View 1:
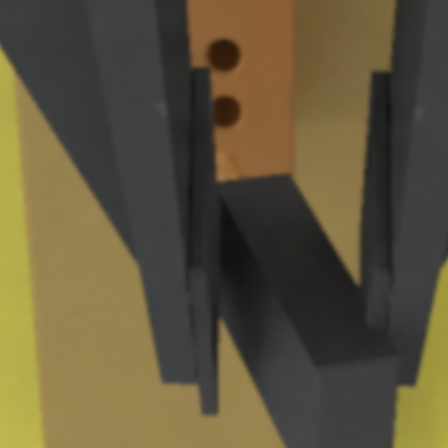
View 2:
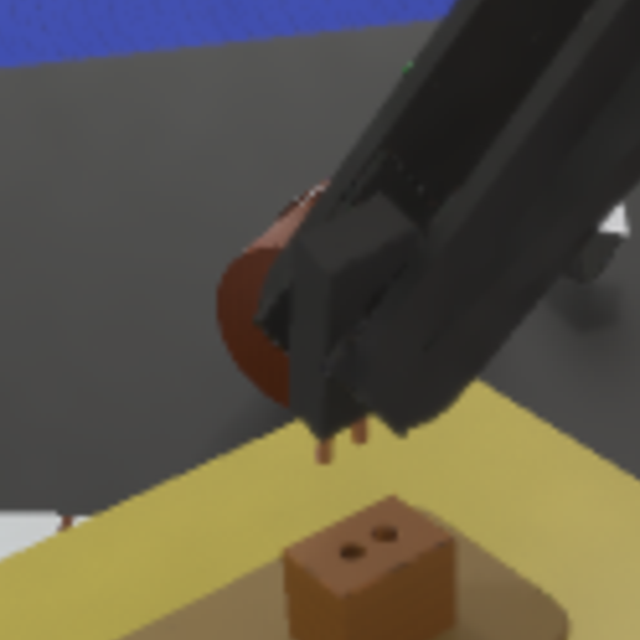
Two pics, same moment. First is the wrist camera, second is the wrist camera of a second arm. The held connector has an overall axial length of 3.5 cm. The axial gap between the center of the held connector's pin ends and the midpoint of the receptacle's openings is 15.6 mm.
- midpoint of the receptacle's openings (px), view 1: (224, 85)
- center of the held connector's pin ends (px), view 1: (224, 190)
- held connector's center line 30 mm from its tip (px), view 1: (334, 391)
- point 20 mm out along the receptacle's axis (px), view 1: (217, 173)
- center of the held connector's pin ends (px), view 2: (342, 448)
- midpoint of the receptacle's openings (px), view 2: (368, 542)
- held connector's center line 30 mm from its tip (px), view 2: (354, 265)
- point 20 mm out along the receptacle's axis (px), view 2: (360, 404)
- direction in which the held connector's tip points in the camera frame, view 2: [-0.07, 0.58, 0.81]
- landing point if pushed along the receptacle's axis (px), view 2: (349, 554)
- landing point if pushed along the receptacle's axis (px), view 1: (229, 121)
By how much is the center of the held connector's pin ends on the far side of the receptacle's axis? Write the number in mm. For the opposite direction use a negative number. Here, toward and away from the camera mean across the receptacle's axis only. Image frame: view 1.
+3.2
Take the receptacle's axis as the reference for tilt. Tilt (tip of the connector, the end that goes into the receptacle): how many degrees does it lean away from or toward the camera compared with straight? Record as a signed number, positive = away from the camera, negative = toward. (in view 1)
-5°
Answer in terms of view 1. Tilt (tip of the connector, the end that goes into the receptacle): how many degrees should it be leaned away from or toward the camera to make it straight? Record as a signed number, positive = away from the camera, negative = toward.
5°
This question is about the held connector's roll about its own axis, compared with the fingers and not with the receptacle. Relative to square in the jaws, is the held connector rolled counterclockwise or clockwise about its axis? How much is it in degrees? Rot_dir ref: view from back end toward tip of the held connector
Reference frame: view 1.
clockwise, 1°
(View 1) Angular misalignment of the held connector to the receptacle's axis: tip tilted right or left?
left
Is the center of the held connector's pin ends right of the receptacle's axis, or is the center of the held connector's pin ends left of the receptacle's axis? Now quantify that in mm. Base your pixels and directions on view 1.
right, 0.7 mm
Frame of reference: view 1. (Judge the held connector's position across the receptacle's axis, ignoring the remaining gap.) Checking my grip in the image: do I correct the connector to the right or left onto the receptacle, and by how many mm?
Left, 0.7 mm
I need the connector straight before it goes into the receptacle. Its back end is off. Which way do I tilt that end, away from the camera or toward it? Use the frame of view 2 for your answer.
Away from the camera.
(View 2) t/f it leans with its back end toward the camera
true
